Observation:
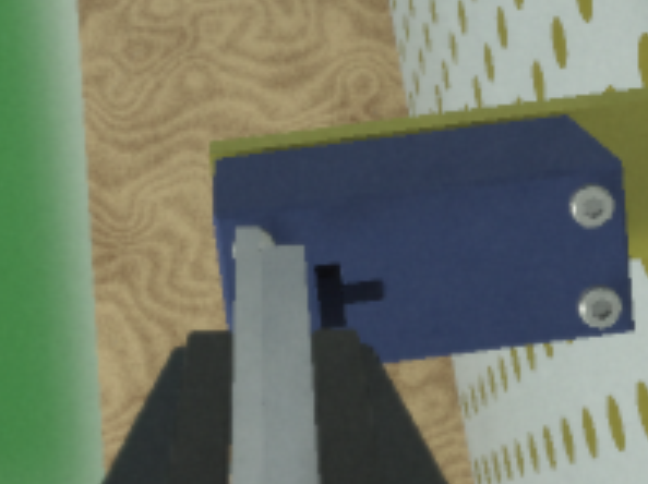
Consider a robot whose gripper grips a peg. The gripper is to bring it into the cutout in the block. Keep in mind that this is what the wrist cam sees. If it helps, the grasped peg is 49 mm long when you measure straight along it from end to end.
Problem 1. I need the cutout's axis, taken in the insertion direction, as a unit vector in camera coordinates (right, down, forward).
[-0.04, -0.15, 0.99]
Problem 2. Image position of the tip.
(270, 253)
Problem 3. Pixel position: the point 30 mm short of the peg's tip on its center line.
(274, 417)
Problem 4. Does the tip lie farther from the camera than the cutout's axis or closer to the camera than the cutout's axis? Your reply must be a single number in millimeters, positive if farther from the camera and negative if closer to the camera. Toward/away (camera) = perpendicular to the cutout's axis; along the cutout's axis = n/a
-11.3
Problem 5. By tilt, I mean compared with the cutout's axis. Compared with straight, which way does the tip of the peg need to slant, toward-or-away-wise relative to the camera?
Away from the camera
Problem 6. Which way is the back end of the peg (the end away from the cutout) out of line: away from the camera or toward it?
Away from the camera
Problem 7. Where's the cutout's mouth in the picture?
(351, 293)
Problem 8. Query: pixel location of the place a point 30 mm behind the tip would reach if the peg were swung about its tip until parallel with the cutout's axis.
(279, 348)
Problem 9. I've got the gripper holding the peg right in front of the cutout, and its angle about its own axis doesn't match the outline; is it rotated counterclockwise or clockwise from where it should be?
It's rotated 6.0° clockwise from where it should be.
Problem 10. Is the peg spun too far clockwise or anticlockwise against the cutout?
clockwise
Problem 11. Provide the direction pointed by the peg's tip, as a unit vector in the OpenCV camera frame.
[-0.02, -0.45, 0.90]
